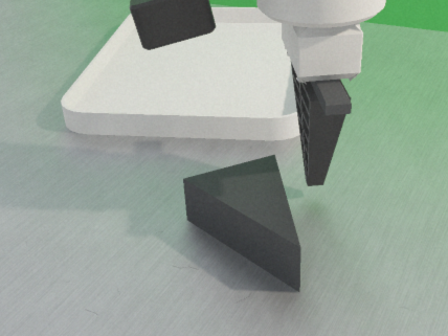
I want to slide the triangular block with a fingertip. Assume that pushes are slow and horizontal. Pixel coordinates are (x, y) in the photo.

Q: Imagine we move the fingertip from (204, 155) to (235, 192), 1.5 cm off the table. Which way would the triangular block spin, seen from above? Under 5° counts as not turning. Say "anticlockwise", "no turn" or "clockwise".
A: no turn
